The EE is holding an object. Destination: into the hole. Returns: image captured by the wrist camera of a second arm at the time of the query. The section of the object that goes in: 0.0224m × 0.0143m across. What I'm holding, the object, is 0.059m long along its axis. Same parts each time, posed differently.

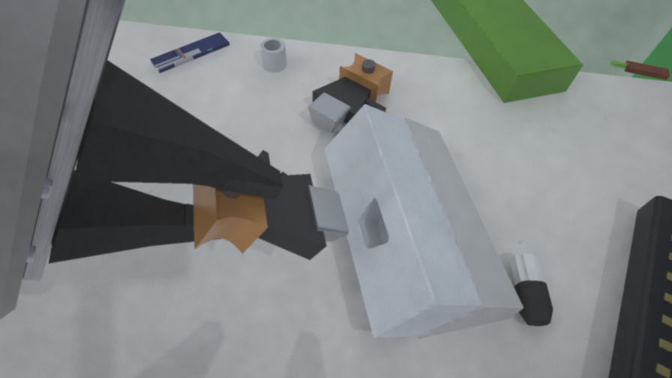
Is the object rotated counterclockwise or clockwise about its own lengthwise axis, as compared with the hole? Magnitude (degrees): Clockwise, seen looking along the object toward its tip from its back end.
0 degrees
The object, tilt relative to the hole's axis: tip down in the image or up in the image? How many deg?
0 degrees
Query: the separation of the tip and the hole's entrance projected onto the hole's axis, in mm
21.7

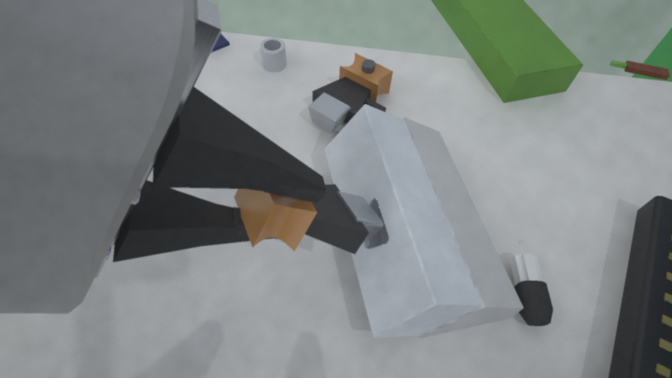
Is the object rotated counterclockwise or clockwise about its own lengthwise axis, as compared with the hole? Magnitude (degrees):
20 degrees counterclockwise
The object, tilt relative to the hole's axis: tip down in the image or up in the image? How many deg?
0 degrees
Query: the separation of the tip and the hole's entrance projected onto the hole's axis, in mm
2.5

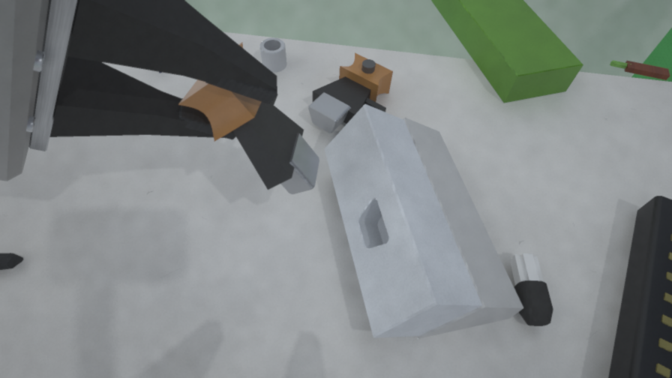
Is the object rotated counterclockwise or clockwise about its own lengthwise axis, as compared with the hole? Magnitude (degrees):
1 degree clockwise
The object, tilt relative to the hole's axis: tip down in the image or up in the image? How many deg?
32 degrees down
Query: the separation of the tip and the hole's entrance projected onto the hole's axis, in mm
34.0

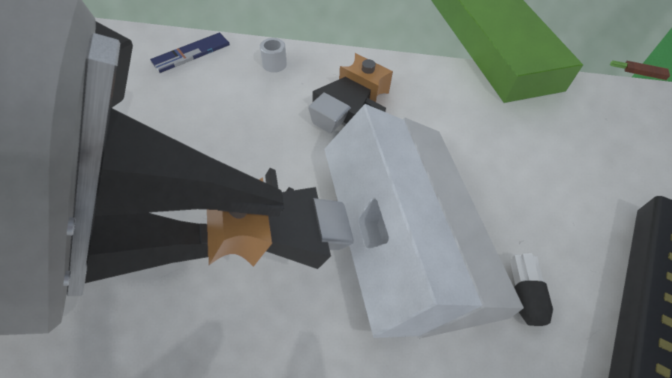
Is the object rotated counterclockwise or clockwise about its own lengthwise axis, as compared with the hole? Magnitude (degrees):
0 degrees
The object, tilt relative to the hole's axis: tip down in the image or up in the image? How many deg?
3 degrees up
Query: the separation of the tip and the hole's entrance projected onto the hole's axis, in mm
12.7

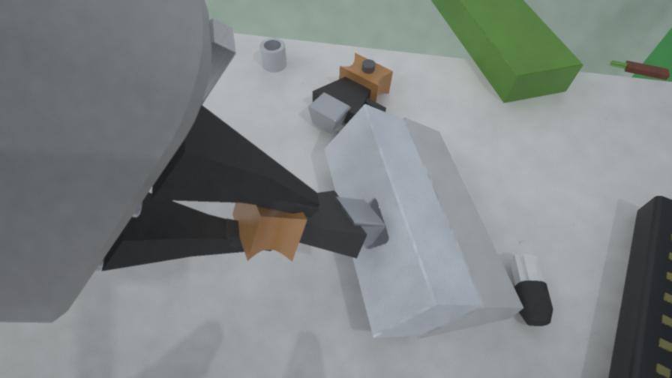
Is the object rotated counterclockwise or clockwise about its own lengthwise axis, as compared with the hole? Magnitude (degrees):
24 degrees counterclockwise
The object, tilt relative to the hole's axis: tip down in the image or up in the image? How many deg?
5 degrees up
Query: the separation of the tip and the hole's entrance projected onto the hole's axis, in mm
3.3

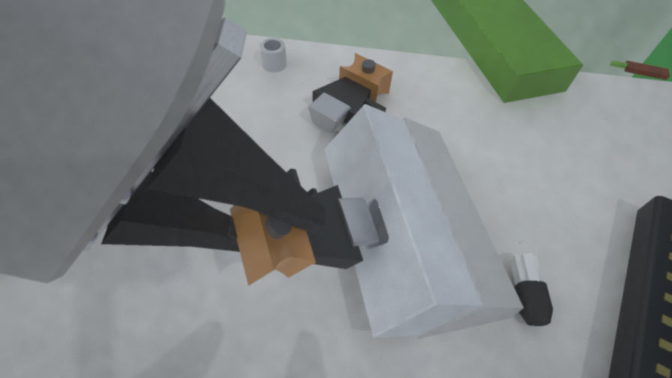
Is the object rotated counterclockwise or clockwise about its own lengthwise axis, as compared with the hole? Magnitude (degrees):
8 degrees clockwise
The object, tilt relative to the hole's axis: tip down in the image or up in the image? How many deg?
12 degrees up
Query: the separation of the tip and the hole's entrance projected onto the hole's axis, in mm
5.1

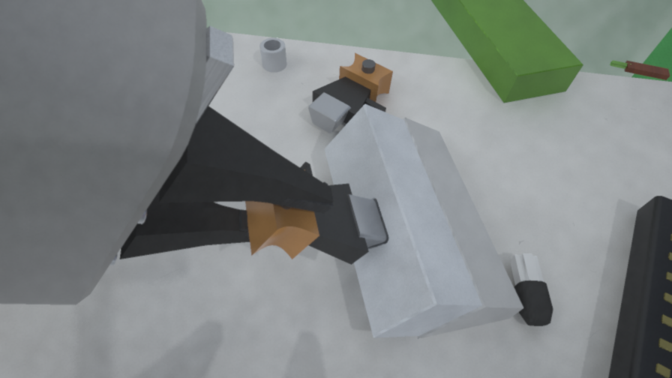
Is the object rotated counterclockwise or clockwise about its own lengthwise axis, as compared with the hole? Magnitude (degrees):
0 degrees
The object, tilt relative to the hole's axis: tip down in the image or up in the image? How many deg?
0 degrees
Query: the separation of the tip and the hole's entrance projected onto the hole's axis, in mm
0.2

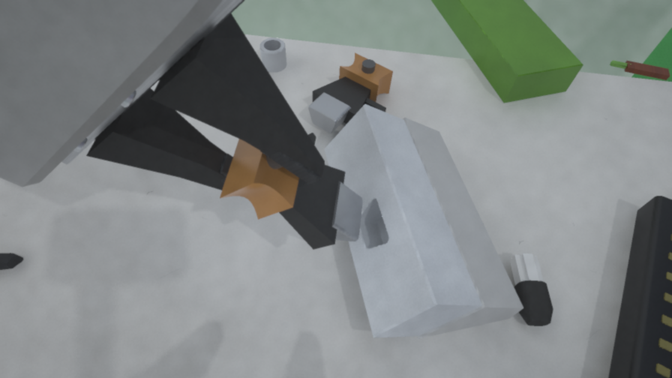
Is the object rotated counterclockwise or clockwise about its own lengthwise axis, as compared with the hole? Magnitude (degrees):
15 degrees clockwise
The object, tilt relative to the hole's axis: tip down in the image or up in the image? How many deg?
18 degrees down
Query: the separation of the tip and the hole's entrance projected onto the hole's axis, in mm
13.2
